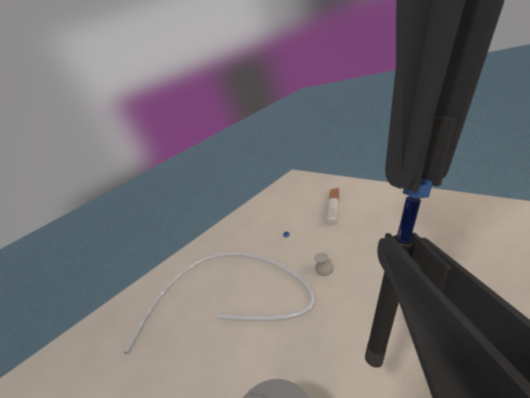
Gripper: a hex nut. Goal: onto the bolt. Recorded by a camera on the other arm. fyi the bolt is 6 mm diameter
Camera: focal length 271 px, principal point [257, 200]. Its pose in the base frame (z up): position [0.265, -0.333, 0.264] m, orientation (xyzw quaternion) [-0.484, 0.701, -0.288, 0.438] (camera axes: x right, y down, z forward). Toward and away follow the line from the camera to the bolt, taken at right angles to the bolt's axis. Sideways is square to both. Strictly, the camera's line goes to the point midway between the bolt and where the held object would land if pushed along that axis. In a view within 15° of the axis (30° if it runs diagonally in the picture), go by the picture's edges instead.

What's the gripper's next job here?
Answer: It's lined up and straight, so guide it straight on.

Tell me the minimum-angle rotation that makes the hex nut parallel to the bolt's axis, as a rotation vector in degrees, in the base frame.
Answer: [0, 0, 0]

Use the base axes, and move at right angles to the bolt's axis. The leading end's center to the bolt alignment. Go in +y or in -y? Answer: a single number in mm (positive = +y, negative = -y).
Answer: 0.0

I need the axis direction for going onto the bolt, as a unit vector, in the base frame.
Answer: [-0.01, 0.32, -0.95]

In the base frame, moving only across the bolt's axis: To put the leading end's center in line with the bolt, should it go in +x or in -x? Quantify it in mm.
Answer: +x, 0.3 mm
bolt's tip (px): [413, 198]
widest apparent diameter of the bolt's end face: 16 px
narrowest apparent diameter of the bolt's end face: 5 px
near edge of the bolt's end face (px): [412, 201]
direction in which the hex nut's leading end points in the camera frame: [0.01, 0.90, 0.43]
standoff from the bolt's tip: 2.5 mm
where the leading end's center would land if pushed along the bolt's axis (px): [414, 198]
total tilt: 0°
